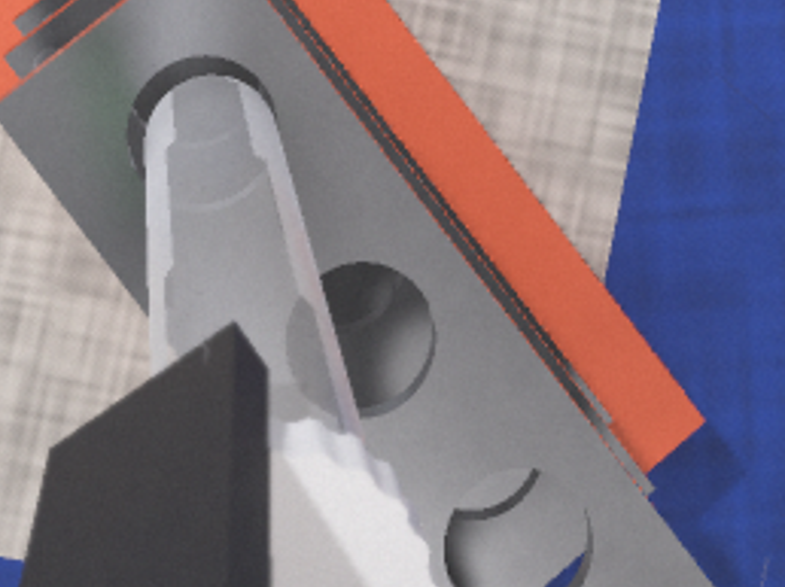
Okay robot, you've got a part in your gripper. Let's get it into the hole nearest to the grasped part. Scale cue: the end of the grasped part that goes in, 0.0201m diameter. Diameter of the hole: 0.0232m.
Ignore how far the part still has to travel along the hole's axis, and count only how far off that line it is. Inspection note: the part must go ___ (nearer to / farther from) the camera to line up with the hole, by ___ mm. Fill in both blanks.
Nearer to, 1 mm
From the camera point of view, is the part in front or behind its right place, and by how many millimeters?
Behind, 1 mm
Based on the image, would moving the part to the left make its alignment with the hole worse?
No
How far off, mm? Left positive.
-1 mm
